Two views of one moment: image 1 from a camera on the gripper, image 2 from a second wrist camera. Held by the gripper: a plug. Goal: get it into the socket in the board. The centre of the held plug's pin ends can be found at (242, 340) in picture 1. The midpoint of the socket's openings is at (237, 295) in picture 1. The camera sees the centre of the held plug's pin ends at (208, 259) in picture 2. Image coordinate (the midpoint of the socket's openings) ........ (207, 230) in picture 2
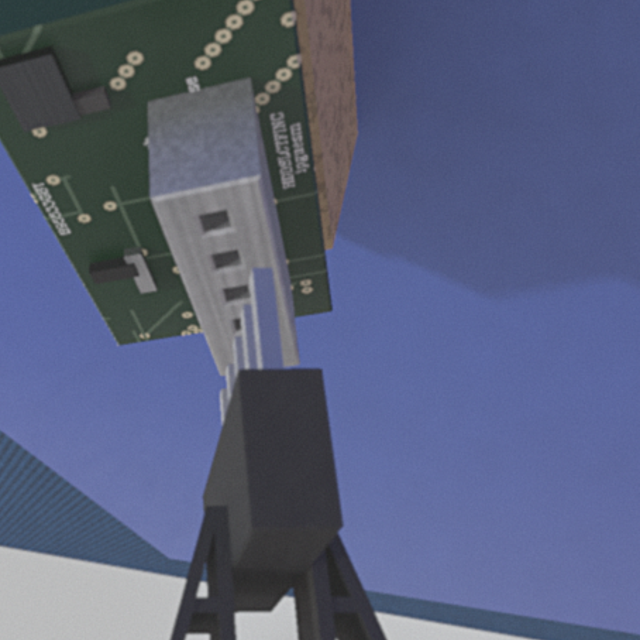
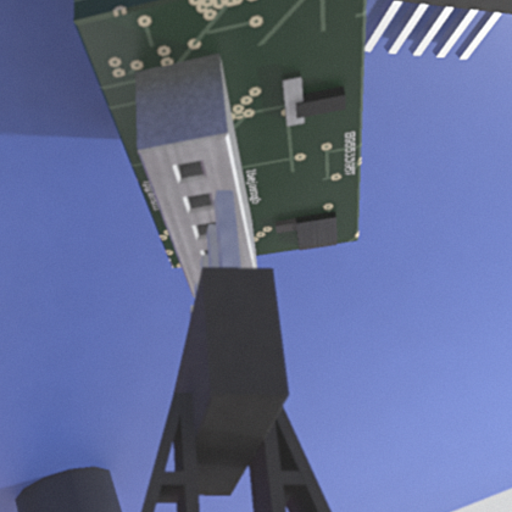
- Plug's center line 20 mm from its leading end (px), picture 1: (255, 478)
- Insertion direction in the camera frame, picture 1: [0.00, -0.89, 0.46]
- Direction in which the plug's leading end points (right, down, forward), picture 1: [-0.02, -0.90, 0.43]
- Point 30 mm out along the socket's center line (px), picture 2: (221, 399)
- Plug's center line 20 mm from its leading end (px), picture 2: (216, 371)
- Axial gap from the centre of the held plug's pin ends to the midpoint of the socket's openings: 6.4 mm
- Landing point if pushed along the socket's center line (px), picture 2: (205, 226)
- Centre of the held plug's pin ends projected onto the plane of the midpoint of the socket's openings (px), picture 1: (239, 301)

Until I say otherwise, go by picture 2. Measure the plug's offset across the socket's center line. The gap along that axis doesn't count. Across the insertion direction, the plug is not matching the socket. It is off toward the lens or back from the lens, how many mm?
Toward the lens, 1.4 mm.

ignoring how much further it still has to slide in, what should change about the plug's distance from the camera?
make it farther

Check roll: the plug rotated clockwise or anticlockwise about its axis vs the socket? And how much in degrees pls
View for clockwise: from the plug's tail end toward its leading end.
Clockwise, 17°

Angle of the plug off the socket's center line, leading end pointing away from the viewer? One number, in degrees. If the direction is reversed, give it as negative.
2

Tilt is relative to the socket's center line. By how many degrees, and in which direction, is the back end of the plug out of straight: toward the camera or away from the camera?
2°, toward the camera

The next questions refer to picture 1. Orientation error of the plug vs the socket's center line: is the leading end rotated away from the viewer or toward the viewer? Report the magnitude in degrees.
Toward, 2°

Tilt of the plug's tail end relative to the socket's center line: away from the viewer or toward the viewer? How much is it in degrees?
Away, 2°
